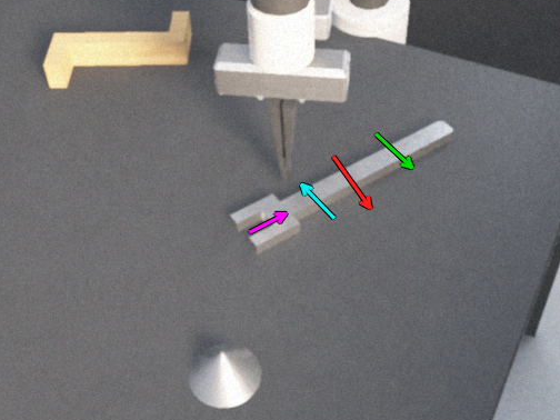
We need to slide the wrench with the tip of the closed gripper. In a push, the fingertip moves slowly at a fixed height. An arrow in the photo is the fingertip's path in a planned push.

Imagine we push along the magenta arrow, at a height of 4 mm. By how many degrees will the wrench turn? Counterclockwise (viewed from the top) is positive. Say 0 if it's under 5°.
0
